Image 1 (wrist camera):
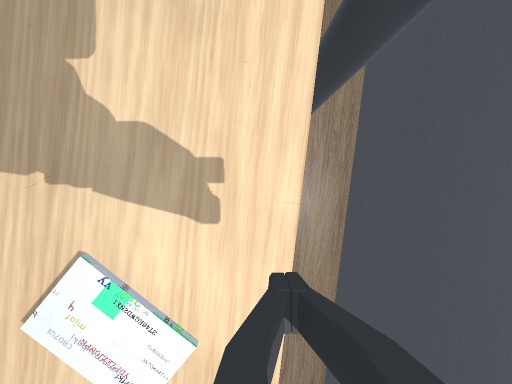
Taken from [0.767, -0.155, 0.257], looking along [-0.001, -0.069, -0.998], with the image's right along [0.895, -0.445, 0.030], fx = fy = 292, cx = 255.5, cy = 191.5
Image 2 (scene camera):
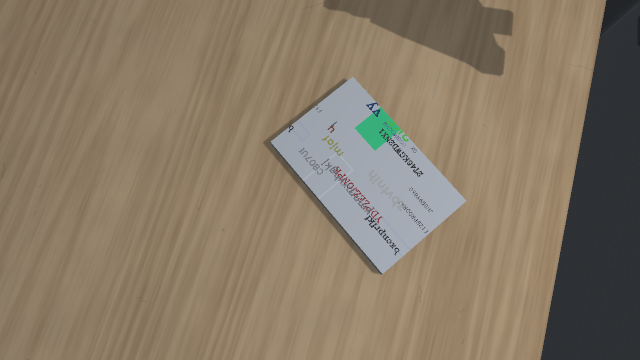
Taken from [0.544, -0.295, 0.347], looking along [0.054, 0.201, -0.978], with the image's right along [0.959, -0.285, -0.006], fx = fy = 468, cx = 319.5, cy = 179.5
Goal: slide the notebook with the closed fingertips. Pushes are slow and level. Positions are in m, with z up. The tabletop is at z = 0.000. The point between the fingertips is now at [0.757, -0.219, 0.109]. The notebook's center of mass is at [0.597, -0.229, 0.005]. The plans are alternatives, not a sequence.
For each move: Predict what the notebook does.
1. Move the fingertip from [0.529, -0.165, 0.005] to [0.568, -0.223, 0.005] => It slides, and turns counterclockwise by about 15° (seen from above).
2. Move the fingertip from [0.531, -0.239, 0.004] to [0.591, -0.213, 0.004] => It slides, and turns clockwise by about 25° (seen from above).
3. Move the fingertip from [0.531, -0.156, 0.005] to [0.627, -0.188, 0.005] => It slides, and turns clockwise by about 30° (seen from above).
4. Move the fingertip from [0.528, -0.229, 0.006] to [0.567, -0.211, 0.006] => It slides, and turns clockwise by about 20° (seen from above).
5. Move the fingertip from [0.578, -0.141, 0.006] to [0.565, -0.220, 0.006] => It slides, and turns counterclockwise by about 25° (seen from above).
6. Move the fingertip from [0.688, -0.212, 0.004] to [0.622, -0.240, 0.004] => It slides, and turns clockwise by about 15° (seen from above).
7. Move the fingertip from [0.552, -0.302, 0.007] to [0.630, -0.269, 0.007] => It slides, and turns counterclockwise by about 40° (seen from above).
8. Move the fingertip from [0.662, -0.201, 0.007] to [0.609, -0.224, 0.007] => It slides along with almost no turn.
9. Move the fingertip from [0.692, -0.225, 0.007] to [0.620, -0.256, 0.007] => It slides, and turns clockwise by about 25° (seen from above).
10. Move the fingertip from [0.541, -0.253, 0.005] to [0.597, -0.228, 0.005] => It slides along with almost no turn.
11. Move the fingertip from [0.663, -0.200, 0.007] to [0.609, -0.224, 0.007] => It slides along with almost no turn.
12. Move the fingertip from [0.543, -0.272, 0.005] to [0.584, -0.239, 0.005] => It slides along with almost no turn.
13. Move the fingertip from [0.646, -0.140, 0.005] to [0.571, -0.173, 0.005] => It slides, and turns counterclockwise by about 30° (seen from above).
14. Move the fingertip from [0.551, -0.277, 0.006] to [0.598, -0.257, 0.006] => It slides, and turns counterclockwise by about 25° (seen from above).
